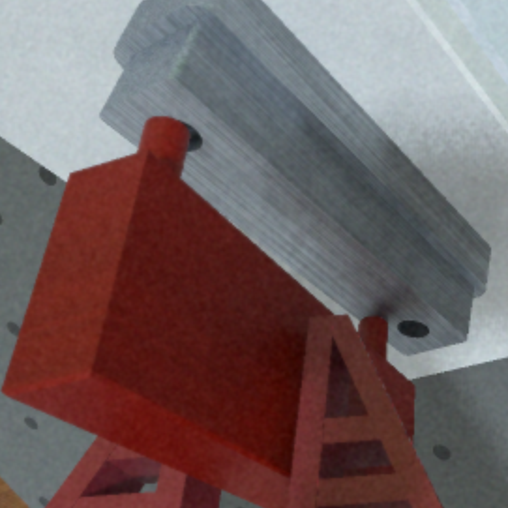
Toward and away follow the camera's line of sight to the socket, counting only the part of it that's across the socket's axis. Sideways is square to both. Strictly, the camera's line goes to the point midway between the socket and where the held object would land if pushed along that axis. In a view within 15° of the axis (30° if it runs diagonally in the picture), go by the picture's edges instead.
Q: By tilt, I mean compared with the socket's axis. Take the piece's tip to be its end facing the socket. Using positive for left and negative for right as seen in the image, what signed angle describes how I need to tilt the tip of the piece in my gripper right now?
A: -8°
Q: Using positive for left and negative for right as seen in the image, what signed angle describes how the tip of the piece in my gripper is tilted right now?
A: 8°
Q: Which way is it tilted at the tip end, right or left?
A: left
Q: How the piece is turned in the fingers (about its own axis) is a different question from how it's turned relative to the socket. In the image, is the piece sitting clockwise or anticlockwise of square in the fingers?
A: anticlockwise
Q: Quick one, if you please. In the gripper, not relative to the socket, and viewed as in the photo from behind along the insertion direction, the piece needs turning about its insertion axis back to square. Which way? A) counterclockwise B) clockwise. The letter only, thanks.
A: B
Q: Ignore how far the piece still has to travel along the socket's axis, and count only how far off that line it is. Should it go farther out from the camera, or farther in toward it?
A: Farther out from the camera, 3.1 mm.
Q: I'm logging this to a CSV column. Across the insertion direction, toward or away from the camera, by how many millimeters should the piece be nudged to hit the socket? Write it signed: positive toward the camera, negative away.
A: -3.1
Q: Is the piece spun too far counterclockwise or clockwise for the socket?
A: Clockwise
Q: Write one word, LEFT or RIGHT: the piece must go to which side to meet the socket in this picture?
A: RIGHT
